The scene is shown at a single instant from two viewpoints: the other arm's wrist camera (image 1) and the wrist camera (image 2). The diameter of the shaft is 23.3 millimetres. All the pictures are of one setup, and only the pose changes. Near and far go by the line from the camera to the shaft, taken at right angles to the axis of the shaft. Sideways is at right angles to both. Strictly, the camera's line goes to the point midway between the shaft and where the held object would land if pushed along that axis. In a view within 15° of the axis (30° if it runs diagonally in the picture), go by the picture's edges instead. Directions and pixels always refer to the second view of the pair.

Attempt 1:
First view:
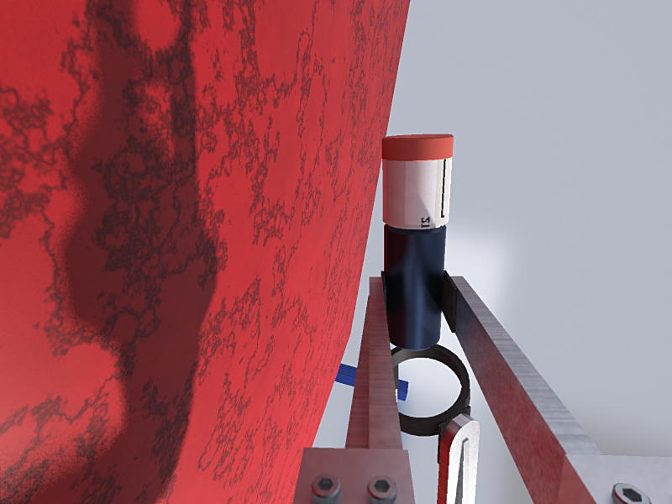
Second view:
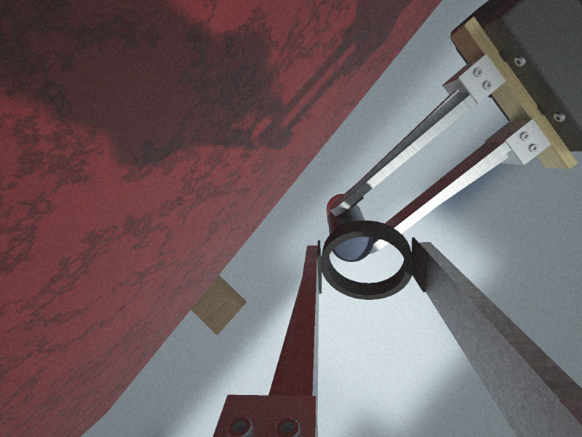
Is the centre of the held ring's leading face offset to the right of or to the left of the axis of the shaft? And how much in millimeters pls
right, 4.5 mm
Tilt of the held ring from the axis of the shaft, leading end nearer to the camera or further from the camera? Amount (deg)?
nearer, 16°
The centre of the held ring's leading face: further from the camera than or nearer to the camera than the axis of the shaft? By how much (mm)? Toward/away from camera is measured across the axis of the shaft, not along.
further, 1.7 mm
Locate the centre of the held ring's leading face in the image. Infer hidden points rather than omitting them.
[365, 255]
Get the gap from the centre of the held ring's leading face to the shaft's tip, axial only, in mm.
18.3 mm

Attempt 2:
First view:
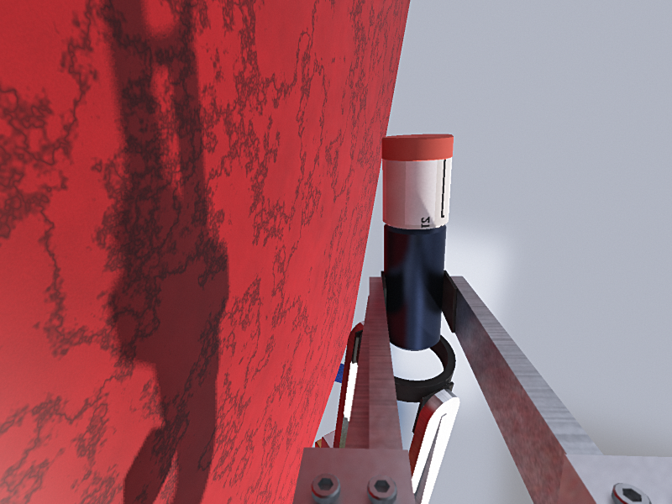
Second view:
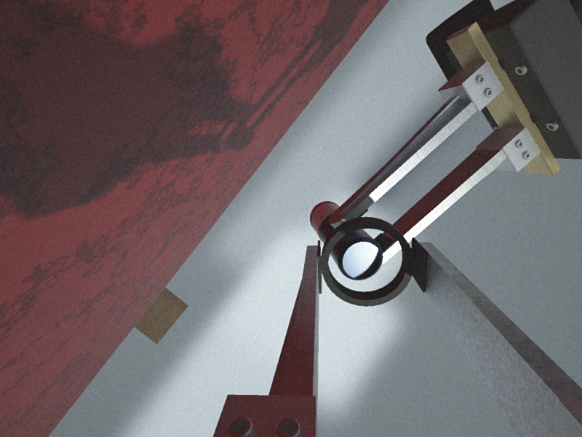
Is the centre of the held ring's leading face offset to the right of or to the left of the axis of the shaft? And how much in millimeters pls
left, 0.2 mm
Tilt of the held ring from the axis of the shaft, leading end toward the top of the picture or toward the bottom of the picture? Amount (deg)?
0°
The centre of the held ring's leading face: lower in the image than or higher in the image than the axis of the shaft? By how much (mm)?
higher, 2.8 mm
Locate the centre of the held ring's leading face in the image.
[364, 258]
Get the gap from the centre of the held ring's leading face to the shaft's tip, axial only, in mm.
4.1 mm

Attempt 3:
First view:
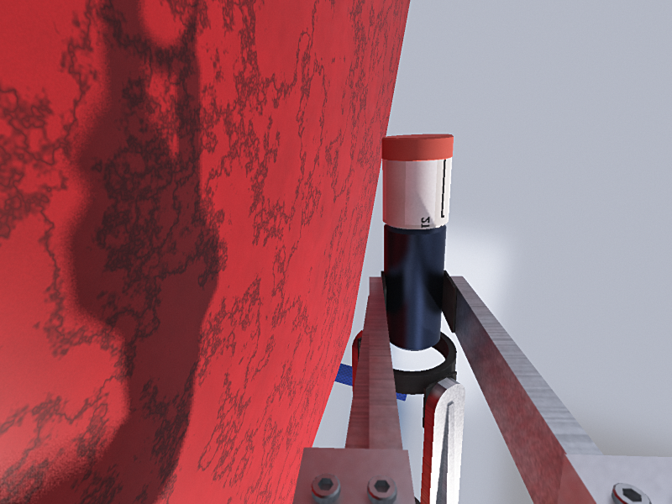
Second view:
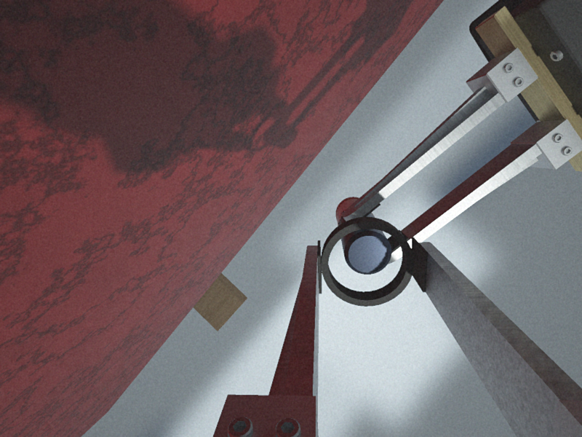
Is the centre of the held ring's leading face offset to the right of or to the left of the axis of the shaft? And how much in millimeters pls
left, 2.2 mm
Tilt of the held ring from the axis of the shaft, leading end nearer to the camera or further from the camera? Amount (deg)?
0°
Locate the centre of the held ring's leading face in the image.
[364, 258]
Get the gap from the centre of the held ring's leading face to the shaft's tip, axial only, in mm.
5.1 mm

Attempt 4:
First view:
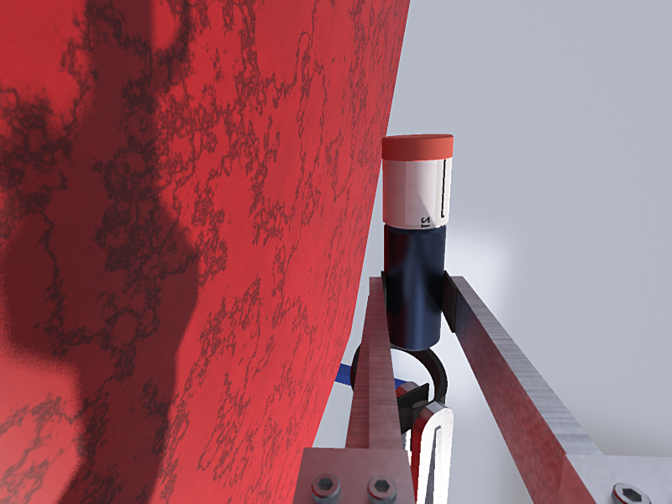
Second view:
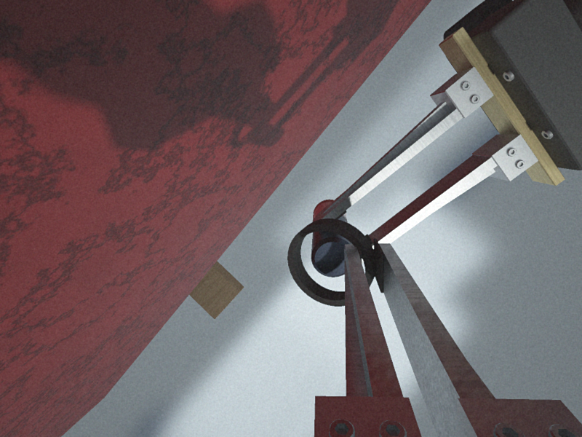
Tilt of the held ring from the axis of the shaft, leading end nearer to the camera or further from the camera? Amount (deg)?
0°
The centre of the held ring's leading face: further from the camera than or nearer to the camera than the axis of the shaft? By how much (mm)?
nearer, 6.1 mm
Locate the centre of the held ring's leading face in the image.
[333, 259]
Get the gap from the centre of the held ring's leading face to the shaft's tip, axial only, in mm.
13.4 mm

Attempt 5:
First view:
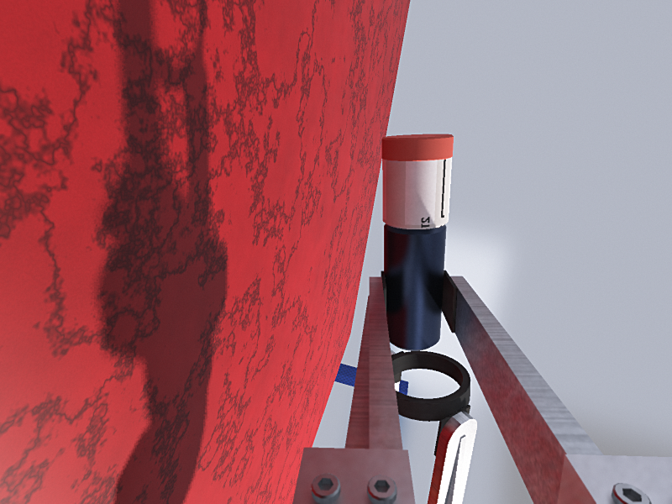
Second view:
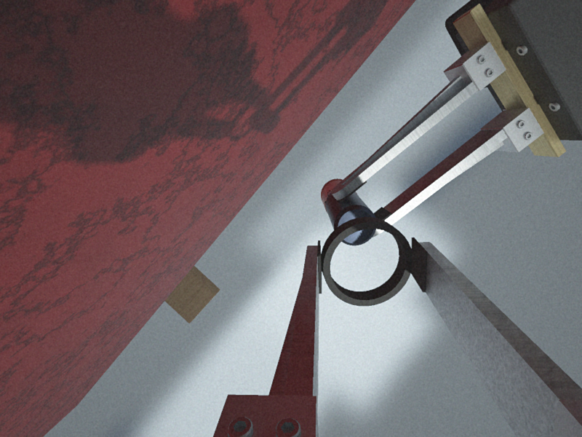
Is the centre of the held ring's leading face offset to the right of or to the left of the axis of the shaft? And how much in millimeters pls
left, 4.5 mm
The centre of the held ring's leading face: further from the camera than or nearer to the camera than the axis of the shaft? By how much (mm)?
further, 7.1 mm
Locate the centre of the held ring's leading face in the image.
[363, 258]
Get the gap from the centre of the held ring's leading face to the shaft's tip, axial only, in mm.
22.7 mm
